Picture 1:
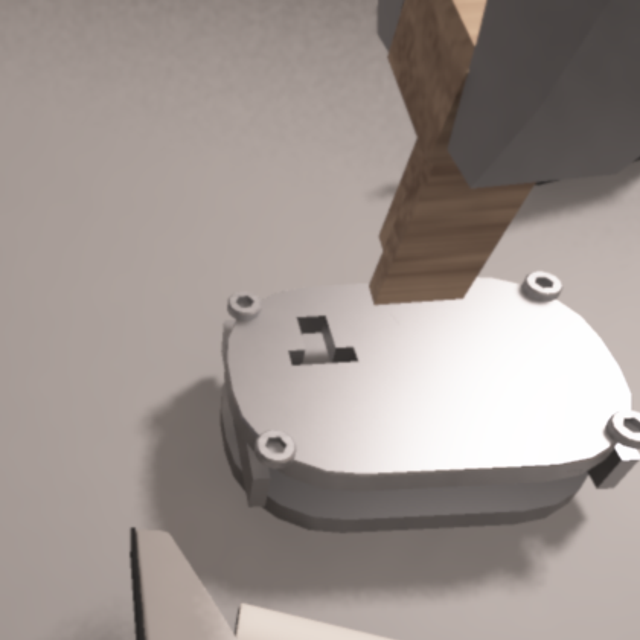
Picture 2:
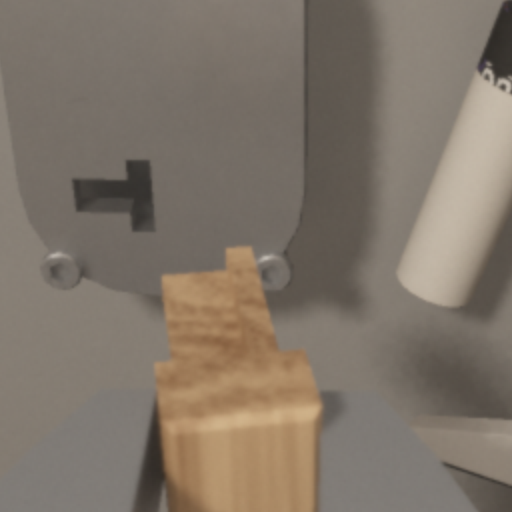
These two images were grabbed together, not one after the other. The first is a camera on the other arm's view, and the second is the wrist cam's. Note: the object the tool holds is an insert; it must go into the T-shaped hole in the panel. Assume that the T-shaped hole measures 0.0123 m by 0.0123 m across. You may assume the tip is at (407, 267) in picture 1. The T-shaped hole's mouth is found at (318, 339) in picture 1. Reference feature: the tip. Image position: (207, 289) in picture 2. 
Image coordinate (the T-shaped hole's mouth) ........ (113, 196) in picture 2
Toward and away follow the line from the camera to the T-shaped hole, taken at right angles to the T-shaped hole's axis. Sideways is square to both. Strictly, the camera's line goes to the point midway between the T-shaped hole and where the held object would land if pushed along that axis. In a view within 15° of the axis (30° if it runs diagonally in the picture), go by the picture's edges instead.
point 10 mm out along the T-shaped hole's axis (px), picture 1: (326, 302)
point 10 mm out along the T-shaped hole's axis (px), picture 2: (103, 225)
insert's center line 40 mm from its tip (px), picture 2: (245, 479)
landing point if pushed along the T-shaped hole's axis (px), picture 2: (225, 178)
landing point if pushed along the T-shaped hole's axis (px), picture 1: (358, 412)
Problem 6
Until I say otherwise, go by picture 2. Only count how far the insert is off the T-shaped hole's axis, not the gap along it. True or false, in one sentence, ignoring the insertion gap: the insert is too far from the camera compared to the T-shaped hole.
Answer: False, it is not too far from the camera.
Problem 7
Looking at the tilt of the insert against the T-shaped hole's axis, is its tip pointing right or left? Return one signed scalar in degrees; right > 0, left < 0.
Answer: -10
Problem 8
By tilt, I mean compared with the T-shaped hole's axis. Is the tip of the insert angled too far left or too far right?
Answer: Too far left
